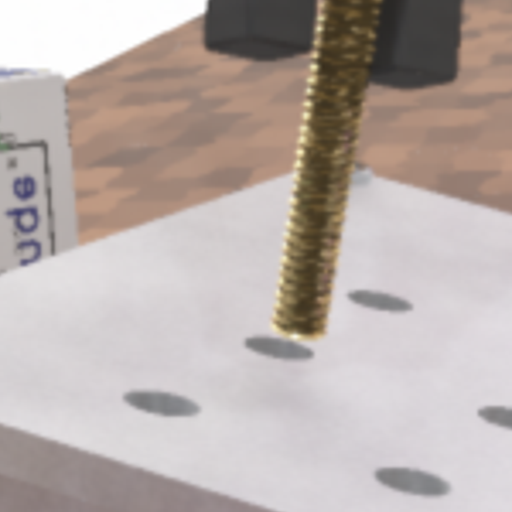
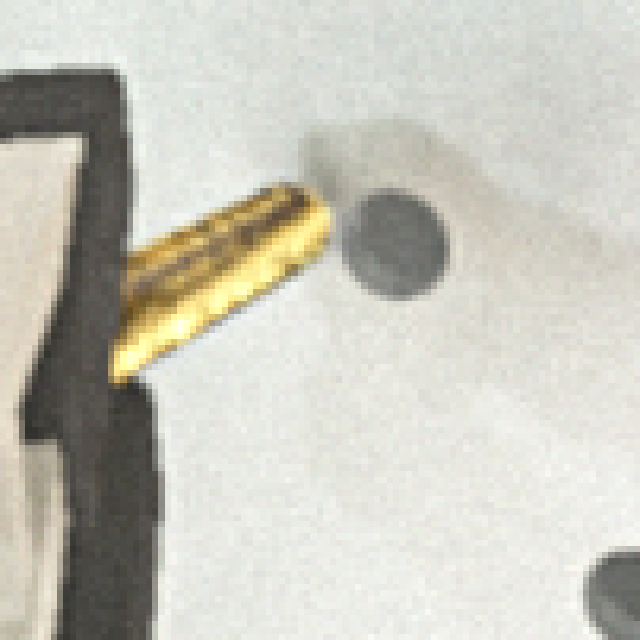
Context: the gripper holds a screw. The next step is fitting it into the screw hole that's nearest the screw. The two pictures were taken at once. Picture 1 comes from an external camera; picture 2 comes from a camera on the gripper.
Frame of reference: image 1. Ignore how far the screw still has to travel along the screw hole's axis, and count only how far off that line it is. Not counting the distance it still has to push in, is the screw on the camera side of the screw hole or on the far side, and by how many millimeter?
On the camera side, 5.8 mm.
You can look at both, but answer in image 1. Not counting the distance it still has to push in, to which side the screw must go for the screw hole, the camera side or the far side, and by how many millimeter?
To the far side, 5.8 mm.
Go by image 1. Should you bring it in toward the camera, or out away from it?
Out away from it
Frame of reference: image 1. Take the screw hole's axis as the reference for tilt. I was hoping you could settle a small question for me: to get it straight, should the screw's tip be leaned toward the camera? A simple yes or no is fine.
Yes
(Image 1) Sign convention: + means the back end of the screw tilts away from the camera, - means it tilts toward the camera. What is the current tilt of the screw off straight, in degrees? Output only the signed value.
-4
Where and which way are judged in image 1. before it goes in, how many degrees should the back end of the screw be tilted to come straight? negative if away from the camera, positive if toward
-4°
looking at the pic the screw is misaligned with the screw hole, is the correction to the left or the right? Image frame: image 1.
to the left
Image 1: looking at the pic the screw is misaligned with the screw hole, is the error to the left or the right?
to the right
